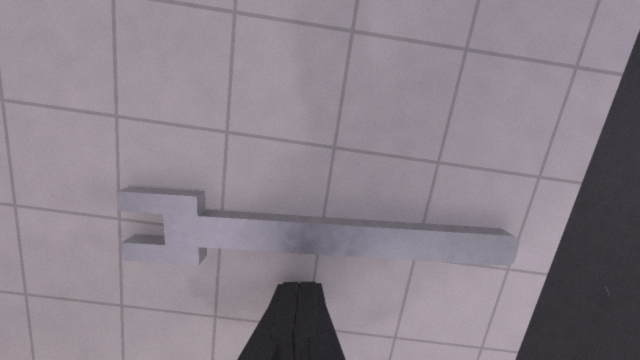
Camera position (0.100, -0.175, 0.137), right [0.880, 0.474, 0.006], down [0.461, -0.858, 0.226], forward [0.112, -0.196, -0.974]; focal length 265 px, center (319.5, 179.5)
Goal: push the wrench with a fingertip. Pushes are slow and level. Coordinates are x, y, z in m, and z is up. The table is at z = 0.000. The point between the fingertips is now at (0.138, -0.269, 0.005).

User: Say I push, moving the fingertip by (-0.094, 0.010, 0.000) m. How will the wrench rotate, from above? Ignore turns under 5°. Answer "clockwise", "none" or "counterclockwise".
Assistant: clockwise
